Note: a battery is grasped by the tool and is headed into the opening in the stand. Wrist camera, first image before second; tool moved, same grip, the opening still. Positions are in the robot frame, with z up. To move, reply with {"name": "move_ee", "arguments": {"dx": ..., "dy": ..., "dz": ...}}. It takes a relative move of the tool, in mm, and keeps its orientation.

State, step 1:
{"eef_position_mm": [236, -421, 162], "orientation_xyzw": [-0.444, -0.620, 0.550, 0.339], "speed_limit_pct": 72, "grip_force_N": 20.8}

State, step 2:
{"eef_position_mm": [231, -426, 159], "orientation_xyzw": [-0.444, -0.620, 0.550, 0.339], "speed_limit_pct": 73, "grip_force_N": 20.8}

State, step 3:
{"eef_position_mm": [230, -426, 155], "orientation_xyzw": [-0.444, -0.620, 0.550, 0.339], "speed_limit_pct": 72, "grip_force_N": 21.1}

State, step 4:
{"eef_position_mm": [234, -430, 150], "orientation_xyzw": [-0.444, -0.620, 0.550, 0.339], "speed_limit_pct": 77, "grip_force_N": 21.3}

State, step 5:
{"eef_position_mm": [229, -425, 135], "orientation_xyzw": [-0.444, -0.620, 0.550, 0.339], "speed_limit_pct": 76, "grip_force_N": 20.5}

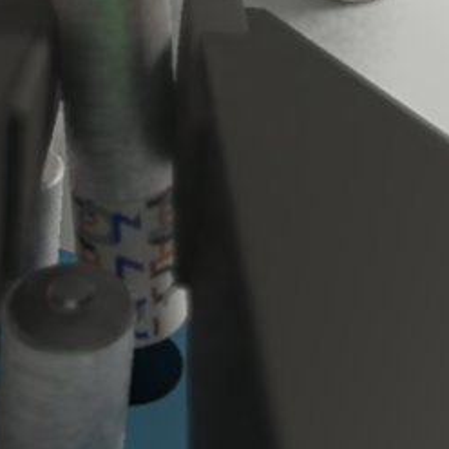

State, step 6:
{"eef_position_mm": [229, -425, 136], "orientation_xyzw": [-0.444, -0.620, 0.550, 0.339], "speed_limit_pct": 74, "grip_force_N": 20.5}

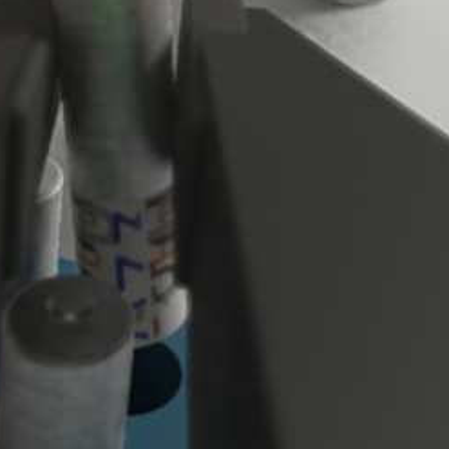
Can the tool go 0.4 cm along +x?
{"name": "move_ee", "arguments": {"dx": 4, "dy": 0, "dz": 0}}

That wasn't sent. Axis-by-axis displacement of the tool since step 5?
[0, 0, 1]

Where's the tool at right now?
[229, -425, 136]
